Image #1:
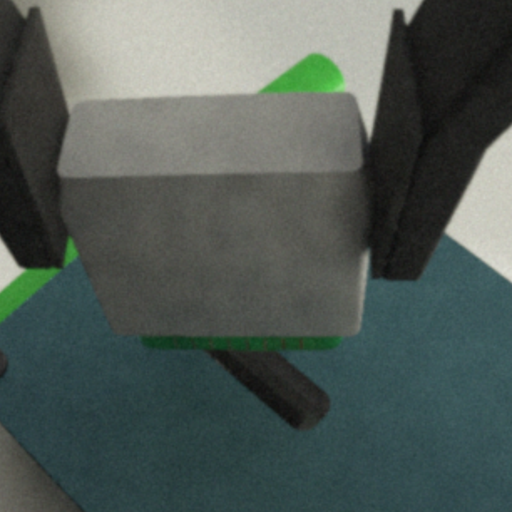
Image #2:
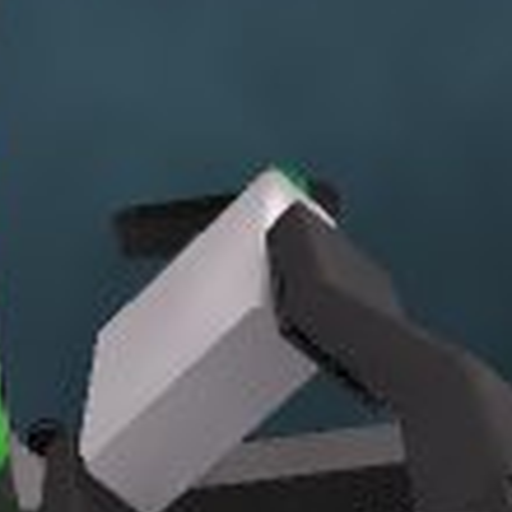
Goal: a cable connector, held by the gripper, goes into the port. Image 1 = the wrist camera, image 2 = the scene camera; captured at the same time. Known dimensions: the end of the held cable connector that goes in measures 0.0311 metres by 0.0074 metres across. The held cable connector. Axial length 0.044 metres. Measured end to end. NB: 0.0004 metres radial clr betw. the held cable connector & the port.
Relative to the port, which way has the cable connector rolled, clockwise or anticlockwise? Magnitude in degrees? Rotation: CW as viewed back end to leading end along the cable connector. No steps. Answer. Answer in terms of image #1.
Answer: Anticlockwise, 40.5°

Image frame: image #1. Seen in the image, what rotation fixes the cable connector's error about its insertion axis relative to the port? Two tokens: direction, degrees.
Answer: clockwise 40.5

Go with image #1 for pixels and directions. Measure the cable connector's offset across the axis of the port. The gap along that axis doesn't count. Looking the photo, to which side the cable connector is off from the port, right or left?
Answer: Left

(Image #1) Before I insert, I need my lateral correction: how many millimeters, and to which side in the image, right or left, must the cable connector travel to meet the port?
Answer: 1 mm, right

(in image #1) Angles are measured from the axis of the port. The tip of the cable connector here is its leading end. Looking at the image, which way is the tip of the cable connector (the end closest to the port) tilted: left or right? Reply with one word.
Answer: right

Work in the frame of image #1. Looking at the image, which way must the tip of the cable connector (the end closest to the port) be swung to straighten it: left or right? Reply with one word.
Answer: left

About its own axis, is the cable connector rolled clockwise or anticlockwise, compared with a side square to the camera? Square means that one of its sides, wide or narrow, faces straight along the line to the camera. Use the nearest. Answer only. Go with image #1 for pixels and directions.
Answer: Clockwise

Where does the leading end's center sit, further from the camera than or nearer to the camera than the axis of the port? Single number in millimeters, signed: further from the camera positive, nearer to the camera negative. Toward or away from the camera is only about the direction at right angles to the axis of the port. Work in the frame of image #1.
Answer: 1

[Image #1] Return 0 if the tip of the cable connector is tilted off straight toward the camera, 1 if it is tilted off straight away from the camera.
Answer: 0

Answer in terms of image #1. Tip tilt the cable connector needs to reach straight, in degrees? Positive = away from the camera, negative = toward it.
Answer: +3.5°

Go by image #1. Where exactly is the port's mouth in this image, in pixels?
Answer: (247, 357)

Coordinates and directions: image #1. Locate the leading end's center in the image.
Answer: (240, 329)

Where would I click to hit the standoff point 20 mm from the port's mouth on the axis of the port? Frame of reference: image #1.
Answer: (247, 301)

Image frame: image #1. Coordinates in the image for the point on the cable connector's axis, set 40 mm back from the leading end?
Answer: (212, 156)

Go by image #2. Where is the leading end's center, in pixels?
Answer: (218, 250)

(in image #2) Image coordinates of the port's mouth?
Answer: (225, 220)

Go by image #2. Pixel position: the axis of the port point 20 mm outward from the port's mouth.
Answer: (233, 286)

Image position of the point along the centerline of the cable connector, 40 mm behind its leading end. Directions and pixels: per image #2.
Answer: (204, 398)

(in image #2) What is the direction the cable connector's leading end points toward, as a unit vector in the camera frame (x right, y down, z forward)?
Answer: [0.08, -0.57, 0.82]

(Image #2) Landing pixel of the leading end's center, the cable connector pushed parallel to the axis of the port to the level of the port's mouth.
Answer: (215, 222)

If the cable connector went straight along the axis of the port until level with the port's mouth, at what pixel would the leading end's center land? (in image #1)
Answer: (240, 351)
